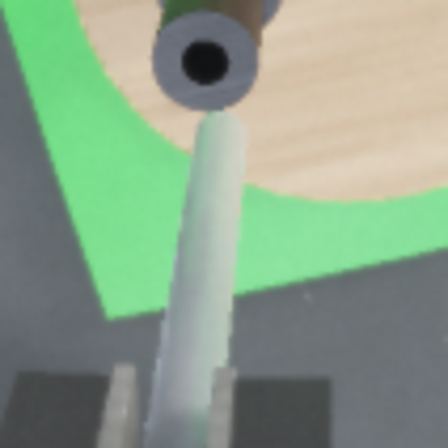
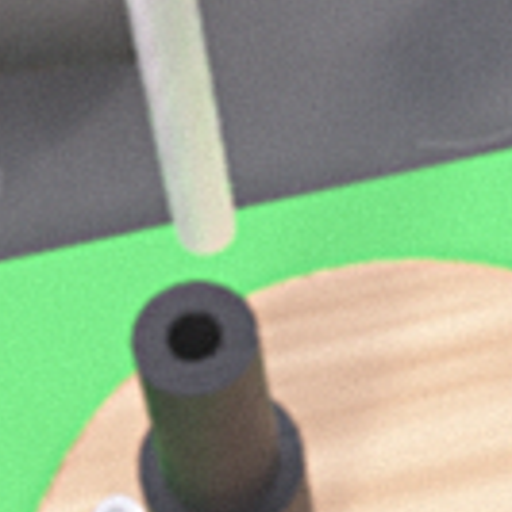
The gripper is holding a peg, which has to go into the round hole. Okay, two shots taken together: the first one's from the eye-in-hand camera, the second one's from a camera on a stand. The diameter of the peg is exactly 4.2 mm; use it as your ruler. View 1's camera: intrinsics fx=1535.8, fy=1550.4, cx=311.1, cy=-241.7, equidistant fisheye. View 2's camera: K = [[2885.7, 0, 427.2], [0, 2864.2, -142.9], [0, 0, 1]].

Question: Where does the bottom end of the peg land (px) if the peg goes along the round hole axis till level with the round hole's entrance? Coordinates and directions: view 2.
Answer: [225, 333]
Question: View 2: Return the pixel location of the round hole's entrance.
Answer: [194, 336]
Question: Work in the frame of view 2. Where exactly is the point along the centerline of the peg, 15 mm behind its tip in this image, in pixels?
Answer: [184, 117]
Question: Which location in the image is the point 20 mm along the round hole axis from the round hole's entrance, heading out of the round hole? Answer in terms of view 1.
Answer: [188, 158]
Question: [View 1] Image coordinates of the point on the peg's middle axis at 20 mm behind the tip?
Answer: [205, 256]
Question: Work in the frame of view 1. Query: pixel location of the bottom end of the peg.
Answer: [221, 134]
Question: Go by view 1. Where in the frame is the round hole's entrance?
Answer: [205, 62]
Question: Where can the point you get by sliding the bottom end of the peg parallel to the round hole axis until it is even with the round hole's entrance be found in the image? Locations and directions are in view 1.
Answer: [231, 59]
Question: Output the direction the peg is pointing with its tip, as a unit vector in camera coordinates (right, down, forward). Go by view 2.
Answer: [0.03, 0.60, 0.80]
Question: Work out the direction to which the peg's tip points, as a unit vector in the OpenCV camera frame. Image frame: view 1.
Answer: [0.00, -0.19, 0.98]
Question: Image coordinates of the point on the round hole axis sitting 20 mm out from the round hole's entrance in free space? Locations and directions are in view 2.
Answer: [166, 204]
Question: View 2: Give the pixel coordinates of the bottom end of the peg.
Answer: [205, 228]
